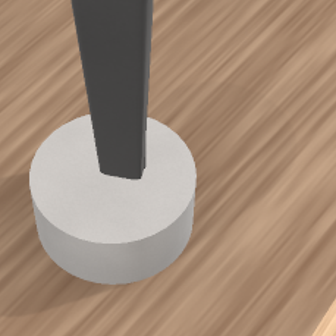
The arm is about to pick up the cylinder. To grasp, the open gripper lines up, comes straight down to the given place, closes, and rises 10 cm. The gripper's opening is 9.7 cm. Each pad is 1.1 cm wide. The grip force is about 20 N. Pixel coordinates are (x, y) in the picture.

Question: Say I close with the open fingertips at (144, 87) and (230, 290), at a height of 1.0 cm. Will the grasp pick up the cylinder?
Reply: No.
